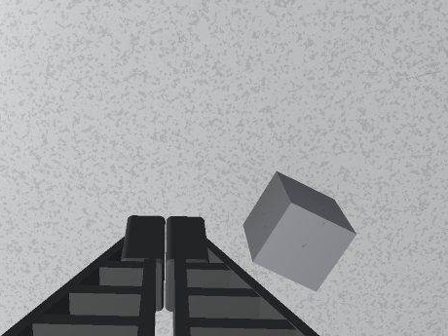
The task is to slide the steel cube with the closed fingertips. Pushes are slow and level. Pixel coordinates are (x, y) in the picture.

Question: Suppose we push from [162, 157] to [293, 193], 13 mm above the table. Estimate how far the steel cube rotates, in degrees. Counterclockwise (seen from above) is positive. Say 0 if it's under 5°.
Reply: -42
